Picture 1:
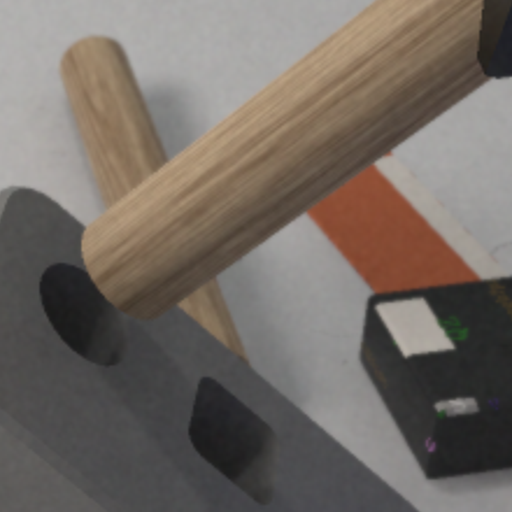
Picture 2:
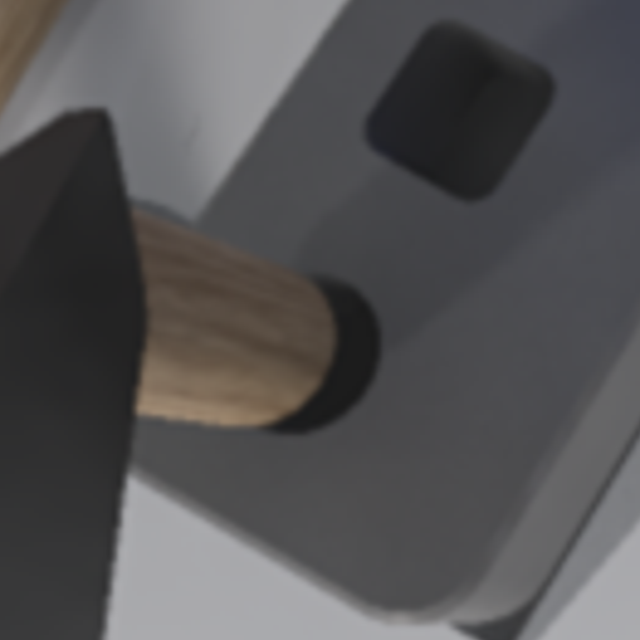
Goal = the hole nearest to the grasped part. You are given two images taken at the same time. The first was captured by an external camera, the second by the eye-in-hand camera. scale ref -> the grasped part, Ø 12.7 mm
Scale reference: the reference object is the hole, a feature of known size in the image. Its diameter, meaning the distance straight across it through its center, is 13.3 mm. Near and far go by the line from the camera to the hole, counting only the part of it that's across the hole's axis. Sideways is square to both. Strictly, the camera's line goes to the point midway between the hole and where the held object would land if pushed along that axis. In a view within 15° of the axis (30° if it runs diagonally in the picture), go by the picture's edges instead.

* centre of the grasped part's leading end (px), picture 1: (126, 269)
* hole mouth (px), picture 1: (85, 314)
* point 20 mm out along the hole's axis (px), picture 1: (209, 217)
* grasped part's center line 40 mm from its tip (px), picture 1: (395, 67)
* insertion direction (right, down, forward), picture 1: [-0.63, 0.55, 0.56]
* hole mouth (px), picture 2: (300, 352)
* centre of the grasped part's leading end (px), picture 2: (251, 343)
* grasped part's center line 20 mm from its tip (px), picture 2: (166, 321)
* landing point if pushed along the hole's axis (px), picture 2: (282, 353)
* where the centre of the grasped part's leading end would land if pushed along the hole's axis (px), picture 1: (82, 303)
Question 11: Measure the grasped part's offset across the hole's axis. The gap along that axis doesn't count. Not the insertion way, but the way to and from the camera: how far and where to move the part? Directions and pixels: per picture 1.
1 mm closer to the camera
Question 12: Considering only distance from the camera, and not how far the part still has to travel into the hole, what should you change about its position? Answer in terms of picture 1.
Move it closer to the camera
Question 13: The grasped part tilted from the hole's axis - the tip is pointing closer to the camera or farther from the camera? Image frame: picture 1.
farther
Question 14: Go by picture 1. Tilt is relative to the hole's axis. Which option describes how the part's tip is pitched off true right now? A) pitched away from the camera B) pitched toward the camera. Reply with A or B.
A
